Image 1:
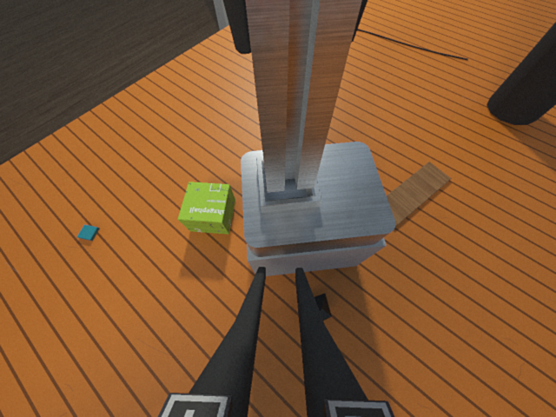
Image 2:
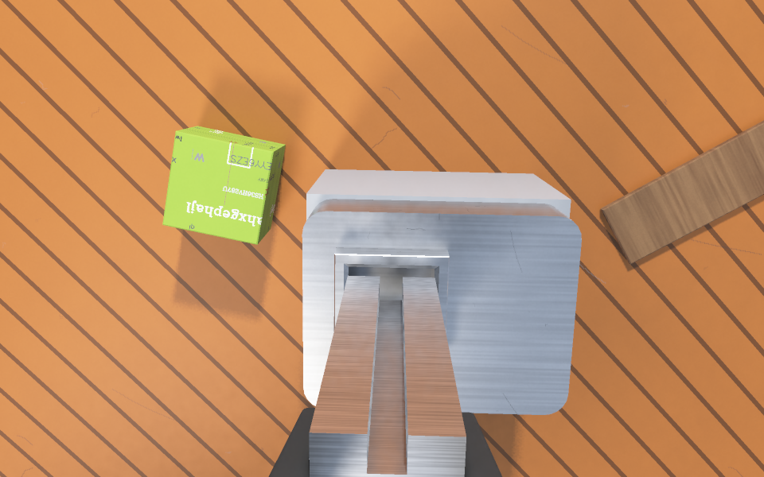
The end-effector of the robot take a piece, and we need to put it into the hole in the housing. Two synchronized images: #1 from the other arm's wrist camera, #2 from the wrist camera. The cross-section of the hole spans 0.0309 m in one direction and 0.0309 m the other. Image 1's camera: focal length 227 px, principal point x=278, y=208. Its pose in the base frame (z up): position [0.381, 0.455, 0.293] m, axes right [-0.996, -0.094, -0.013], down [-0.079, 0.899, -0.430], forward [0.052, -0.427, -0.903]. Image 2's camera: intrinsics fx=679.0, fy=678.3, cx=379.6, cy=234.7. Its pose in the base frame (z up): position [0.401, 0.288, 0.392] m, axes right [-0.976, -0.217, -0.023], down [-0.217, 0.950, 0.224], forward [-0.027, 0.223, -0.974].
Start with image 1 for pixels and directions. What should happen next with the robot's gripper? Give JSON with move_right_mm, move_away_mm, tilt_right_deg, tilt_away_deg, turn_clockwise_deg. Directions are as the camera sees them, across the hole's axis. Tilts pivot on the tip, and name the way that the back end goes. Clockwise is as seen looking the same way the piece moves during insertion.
{"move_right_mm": 0.0, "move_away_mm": 0.0, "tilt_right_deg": 0, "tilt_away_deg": 0, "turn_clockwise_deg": 0}
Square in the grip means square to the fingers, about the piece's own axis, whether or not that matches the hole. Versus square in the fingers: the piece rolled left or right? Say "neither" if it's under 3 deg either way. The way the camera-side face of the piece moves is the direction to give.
neither
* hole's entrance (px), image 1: x=287, y=177
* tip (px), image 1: x=287, y=170
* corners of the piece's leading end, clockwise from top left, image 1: x=263, y=154, x=306, y=150, x=314, y=187, x=267, y=192
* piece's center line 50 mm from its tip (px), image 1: x=290, y=108
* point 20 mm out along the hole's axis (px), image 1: x=288, y=159
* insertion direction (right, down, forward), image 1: [0.01, 0.43, 0.90]
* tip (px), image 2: x=390, y=317
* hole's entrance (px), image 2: x=390, y=310
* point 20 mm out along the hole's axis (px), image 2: x=390, y=330
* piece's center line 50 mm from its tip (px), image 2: x=388, y=379
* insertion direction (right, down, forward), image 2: [0.02, -0.22, 0.97]
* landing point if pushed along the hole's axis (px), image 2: x=390, y=310
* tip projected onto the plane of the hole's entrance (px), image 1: x=287, y=177
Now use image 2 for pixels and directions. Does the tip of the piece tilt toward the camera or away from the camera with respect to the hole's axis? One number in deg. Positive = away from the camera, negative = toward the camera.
0
